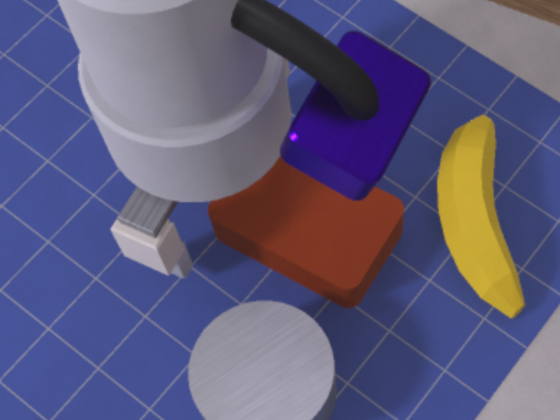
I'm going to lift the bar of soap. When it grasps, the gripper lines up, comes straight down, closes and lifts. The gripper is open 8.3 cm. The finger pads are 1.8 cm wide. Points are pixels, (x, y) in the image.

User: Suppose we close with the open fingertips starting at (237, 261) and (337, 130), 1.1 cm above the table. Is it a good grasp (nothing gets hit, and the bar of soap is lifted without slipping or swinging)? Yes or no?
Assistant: Yes
